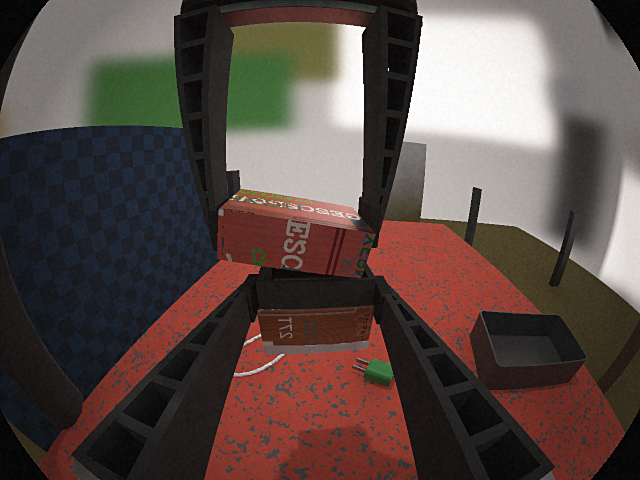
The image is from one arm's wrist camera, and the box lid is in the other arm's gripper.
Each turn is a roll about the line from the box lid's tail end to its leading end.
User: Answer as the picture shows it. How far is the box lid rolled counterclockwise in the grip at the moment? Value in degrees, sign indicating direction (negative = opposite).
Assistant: +1
